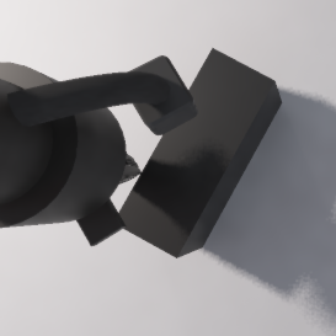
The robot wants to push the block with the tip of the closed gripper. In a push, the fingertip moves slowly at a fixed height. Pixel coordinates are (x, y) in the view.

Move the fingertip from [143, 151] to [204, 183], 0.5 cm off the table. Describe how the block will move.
It slides, and turns counterclockwise by about 35° (seen from above).

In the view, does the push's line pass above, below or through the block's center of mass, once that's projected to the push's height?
Below it

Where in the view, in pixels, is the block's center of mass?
[207, 155]

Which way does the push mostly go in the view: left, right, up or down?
right
